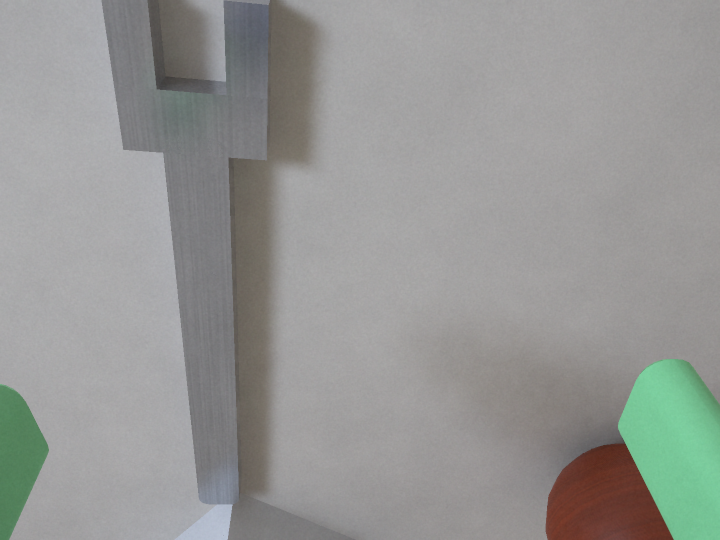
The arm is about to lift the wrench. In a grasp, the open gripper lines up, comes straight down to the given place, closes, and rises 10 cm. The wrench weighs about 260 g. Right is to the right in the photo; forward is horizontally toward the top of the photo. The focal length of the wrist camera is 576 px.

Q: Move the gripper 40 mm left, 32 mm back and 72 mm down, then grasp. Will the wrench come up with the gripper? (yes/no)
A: yes

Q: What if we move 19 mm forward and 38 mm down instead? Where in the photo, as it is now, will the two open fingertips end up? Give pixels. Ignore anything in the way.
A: (82, 209) and (574, 198)

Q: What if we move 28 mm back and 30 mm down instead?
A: (126, 395) and (543, 380)
